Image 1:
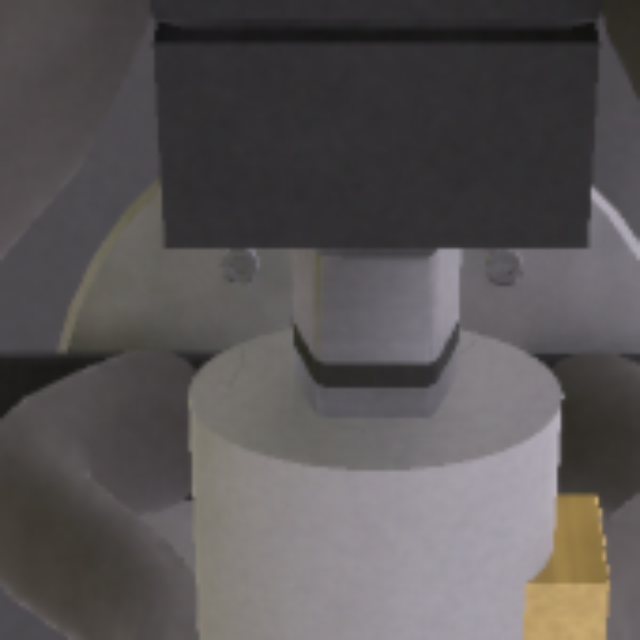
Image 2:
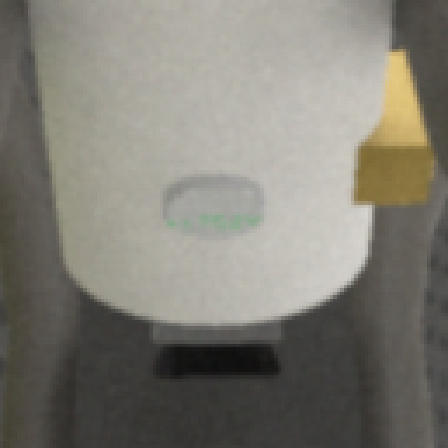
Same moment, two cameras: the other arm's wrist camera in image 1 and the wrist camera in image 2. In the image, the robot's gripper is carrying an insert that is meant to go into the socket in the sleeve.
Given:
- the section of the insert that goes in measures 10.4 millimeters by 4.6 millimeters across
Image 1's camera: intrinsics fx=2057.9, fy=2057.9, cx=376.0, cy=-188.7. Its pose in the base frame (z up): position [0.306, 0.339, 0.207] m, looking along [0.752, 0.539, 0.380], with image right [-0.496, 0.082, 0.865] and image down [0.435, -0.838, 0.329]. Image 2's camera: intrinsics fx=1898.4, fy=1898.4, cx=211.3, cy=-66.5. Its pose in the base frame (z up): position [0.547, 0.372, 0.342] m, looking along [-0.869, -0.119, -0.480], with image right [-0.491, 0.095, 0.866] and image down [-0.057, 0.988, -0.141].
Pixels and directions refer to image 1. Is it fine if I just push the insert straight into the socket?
Yes. It's lined up and straight, so guide it straight in.

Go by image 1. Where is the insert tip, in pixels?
(376, 234)

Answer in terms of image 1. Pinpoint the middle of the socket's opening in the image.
(376, 154)

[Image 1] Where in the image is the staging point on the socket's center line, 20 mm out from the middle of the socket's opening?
(376, 417)

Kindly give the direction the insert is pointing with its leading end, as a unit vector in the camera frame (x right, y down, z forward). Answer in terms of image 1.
[0.01, -0.90, -0.43]

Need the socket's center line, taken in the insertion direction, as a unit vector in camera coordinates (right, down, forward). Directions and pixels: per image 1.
[0.00, -0.90, -0.43]

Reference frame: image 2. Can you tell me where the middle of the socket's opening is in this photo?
(216, 349)

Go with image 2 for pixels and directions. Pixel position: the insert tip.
(216, 318)

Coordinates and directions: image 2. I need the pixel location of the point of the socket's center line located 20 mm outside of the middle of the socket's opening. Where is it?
(216, 229)

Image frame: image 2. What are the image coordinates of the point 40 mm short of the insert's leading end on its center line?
(211, 32)

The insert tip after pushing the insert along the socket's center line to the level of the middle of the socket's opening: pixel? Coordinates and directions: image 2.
(216, 351)

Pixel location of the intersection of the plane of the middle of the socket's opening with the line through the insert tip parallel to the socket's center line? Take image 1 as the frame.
(376, 152)
